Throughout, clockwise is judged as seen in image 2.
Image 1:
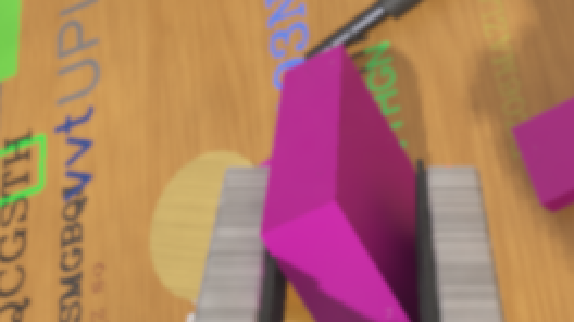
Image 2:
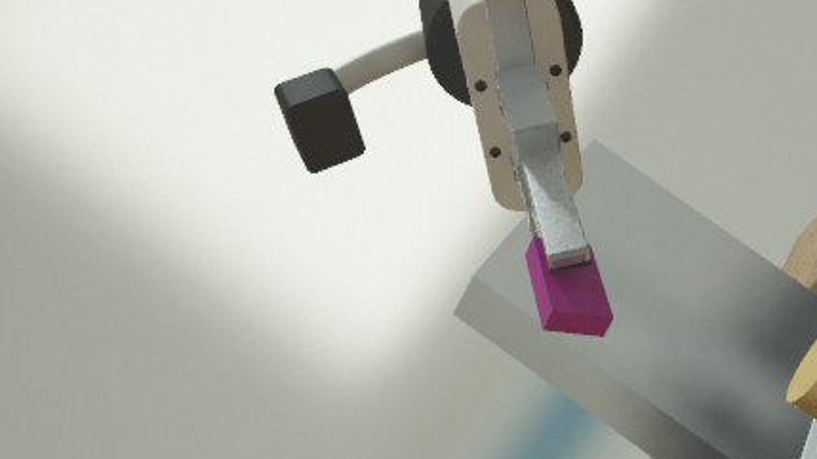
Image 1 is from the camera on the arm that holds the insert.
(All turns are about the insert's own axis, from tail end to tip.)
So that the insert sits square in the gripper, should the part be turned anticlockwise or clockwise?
Anticlockwise
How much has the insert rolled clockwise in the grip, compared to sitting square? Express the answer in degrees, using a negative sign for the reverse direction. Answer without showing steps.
28
